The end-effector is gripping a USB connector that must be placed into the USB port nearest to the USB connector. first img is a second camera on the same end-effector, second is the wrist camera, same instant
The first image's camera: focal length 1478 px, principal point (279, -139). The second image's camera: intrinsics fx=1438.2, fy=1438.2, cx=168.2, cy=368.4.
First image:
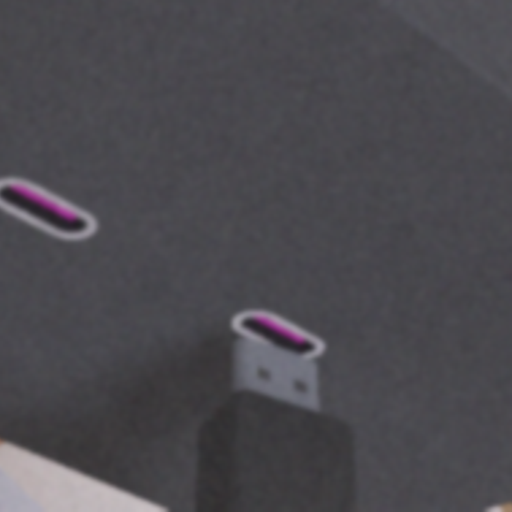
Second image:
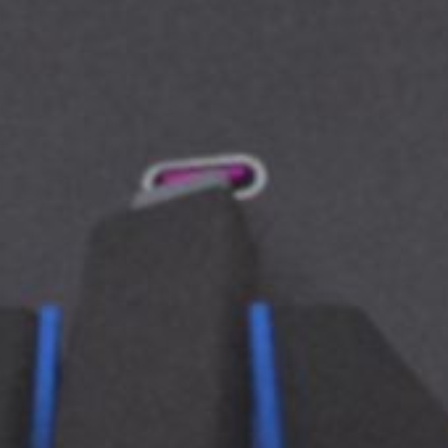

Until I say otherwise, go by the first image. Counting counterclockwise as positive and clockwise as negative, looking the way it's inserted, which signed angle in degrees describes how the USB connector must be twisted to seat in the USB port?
-15°
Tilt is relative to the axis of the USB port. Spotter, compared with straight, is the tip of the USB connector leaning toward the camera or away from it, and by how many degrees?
Away from the camera, 7°
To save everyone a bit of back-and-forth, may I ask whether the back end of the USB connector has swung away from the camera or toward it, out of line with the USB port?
Toward
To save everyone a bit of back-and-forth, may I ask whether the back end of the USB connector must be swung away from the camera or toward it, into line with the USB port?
Away
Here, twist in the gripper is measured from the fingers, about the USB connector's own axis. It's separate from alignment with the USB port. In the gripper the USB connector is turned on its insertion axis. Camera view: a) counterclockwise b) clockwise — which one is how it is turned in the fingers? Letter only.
a
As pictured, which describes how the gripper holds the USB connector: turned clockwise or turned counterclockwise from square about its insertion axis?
It's held turned counterclockwise from square.
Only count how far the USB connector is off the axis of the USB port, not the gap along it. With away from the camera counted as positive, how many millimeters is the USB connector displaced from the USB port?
-2.1 mm
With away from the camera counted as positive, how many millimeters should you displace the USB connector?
2.1 mm
